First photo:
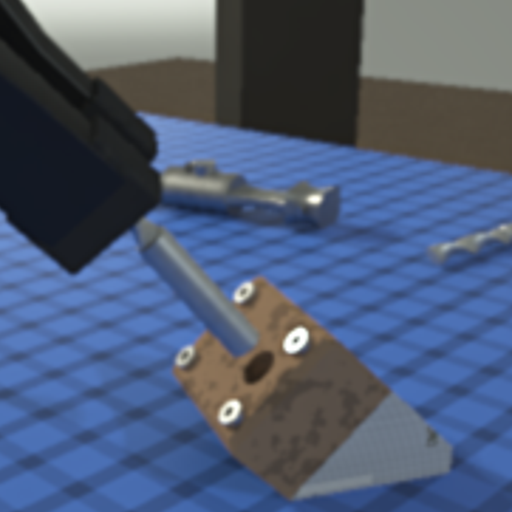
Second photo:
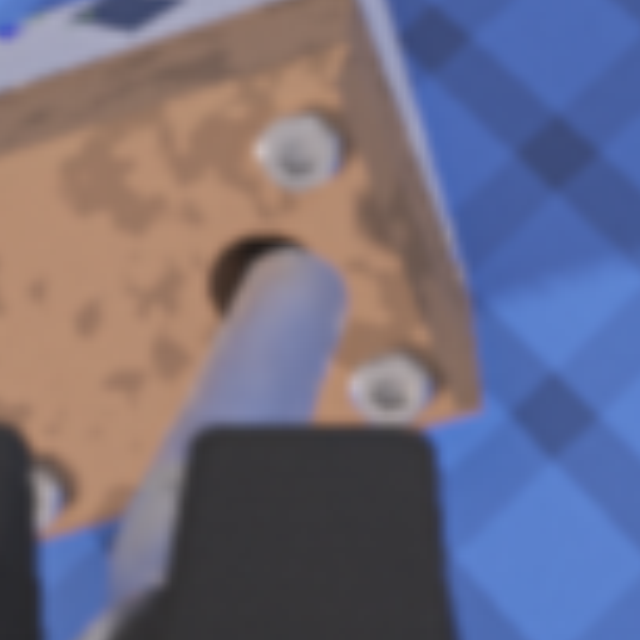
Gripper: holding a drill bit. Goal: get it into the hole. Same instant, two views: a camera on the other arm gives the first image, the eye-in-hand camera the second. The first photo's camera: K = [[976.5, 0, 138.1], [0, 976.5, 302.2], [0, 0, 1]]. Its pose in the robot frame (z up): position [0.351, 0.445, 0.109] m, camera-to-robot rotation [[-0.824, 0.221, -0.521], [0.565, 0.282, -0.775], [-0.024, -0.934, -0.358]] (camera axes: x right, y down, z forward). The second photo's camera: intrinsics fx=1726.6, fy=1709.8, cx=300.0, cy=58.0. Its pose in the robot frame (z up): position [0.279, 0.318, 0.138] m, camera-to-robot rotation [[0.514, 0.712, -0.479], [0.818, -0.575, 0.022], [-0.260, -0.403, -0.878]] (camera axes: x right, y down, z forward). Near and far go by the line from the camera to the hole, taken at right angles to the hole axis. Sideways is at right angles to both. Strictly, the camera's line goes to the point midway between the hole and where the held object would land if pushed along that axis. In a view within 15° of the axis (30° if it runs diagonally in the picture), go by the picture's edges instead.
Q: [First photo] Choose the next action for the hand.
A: Swing the drill bit's tail end 6° toward the bottom of the picture and 6° nearer to the camera, pivoting on its leading end. Shift the drill bit 2 mm toward the bottom of the picture and 3 mm further from the camera. Then slide it straight in.
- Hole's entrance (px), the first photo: x=258, y=367
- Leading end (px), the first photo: x=247, y=346
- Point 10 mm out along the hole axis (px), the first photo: x=225, y=339
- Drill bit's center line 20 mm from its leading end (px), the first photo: x=183, y=275
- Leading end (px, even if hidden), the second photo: x=298, y=295
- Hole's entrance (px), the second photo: x=266, y=285
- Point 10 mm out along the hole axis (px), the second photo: x=258, y=353
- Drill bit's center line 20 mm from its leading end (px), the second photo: x=236, y=435
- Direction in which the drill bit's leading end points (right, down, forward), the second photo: [0.17, -0.26, 0.95]
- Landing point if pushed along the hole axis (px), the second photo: x=301, y=249
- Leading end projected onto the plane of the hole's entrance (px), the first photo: x=271, y=367
